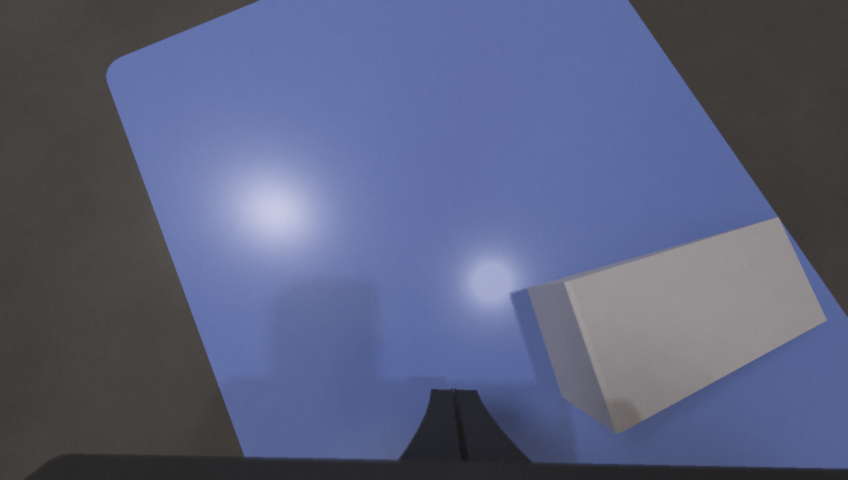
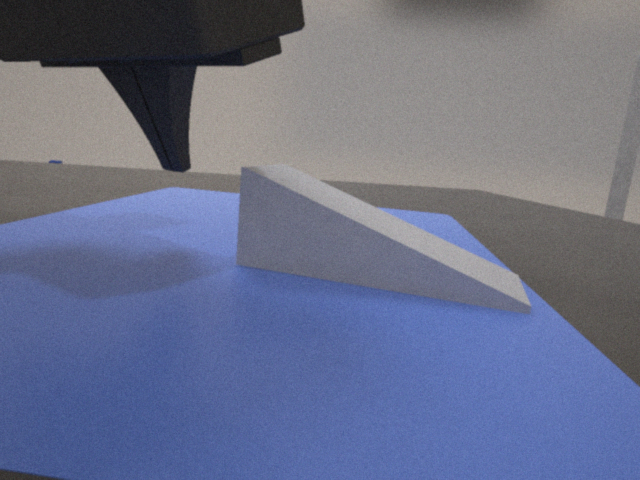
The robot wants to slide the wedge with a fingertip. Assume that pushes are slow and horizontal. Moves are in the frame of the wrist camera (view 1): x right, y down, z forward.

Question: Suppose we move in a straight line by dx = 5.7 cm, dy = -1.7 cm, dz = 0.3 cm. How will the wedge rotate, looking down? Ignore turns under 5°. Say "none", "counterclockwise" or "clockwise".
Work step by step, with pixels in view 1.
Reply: The push goes from [453, 395] to [627, 340].
In view 1, it goes mostly right.
The center of mass is at [656, 315]. Projected to the push's height, it's at [697, 317].
The push's line passes through the center of mass.
Pushing right, through the center of mass, slides it with almost no turn.
Answer: none

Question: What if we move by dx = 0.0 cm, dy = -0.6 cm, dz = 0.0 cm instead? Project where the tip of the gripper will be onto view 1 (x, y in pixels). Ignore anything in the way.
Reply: [453, 376]

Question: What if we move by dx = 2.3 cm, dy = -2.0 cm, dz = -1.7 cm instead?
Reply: [542, 350]
